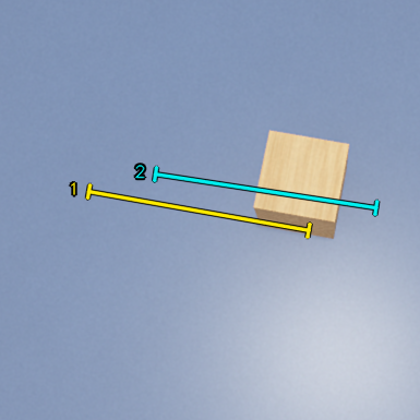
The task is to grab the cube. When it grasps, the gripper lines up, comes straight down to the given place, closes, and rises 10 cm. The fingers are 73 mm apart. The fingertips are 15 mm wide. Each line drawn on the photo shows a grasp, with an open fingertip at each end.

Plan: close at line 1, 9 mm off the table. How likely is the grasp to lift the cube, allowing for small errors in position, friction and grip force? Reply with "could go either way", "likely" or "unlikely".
unlikely
